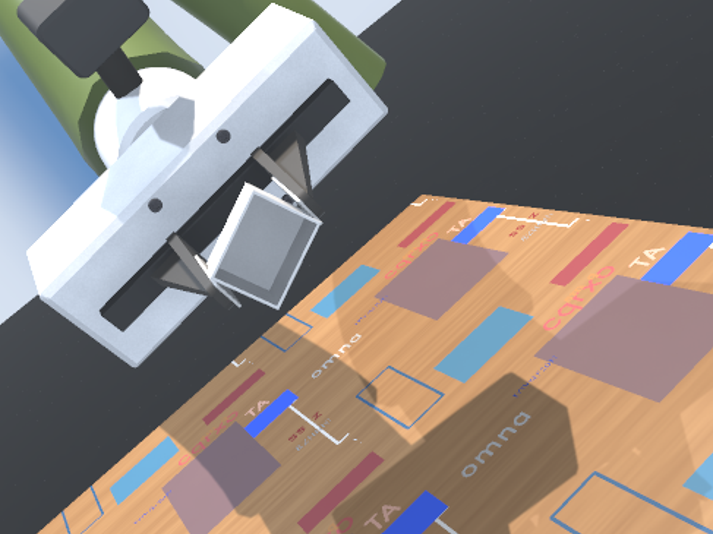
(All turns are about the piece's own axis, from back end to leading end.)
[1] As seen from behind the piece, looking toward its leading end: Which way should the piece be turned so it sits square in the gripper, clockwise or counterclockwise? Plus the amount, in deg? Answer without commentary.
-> 19° counterclockwise

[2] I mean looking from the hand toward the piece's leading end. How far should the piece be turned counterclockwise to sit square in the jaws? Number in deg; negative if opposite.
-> 19
